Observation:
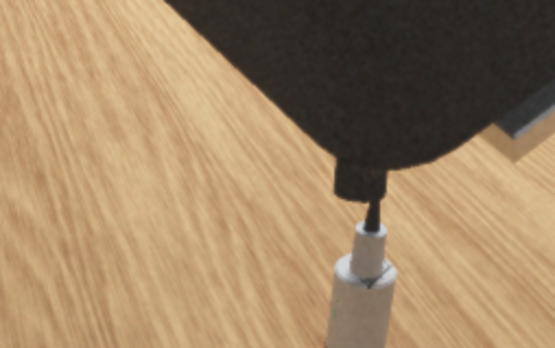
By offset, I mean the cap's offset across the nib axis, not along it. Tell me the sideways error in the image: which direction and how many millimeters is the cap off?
Left, 3.5 mm

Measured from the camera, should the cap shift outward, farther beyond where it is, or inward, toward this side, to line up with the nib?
Outward

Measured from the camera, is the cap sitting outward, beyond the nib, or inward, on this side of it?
Inward

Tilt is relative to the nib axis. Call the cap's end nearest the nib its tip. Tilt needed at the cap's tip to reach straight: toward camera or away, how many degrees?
Away, 11°
